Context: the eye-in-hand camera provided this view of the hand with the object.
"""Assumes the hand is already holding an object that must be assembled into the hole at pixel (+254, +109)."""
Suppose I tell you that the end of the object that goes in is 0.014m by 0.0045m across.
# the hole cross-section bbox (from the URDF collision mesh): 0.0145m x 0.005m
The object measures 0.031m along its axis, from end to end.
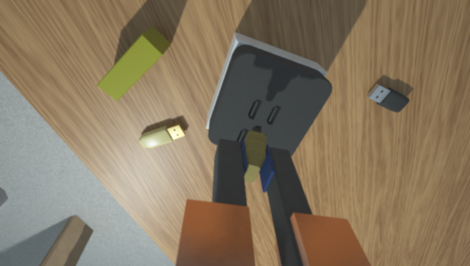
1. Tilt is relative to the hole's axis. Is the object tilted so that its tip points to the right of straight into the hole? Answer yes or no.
yes
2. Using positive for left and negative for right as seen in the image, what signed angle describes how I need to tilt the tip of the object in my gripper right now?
11°
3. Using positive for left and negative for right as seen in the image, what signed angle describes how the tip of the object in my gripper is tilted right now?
-11°
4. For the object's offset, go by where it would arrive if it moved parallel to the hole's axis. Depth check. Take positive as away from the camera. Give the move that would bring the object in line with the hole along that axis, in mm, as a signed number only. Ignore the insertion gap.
-6
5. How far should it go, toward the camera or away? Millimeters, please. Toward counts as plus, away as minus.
+6 mm
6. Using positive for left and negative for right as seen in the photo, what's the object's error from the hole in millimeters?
+3 mm
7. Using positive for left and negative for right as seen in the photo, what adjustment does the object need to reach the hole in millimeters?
-3 mm
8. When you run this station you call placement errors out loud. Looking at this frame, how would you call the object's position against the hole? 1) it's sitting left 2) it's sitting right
1
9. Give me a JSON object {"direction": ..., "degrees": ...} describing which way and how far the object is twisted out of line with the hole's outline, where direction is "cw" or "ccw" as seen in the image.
{"direction": "ccw", "degrees": 6}
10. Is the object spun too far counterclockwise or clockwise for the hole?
Counterclockwise
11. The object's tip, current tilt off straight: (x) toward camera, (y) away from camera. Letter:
x
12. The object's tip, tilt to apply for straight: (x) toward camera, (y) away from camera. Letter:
y
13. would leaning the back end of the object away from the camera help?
no
